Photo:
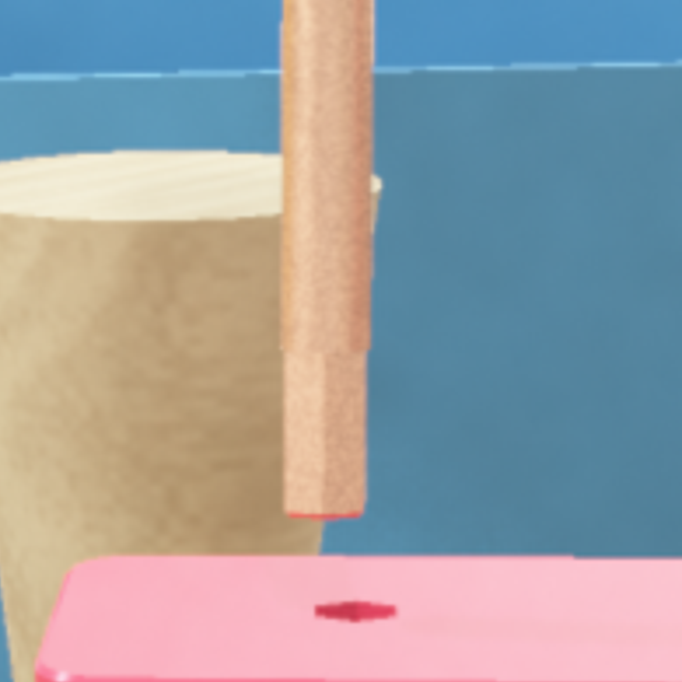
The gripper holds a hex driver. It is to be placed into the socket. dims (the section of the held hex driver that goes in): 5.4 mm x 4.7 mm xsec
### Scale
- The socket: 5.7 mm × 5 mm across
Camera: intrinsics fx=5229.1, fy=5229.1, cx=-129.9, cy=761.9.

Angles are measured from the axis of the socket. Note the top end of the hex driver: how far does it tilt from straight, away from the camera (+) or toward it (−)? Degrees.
6°
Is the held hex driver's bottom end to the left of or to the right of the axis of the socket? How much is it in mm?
1.9 mm left
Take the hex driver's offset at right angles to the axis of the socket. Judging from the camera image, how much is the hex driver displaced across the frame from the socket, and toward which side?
1.9 mm toward the left
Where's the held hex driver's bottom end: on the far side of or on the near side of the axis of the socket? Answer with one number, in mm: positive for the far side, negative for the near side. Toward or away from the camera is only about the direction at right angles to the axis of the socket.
-2.2
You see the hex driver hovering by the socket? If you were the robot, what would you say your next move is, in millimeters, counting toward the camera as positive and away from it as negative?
-2.2 mm
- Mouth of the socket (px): x=355, y=611
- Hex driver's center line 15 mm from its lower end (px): x=326, y=265
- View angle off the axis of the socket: 77 degrees
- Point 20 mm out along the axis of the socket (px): x=357, y=286
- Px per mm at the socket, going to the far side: 3.8
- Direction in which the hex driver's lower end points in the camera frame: [0.01, 0.99, 0.16]
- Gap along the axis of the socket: 6.5 mm
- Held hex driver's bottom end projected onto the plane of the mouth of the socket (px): x=324, y=619
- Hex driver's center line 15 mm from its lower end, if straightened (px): x=325, y=268
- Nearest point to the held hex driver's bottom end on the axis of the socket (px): x=356, y=507
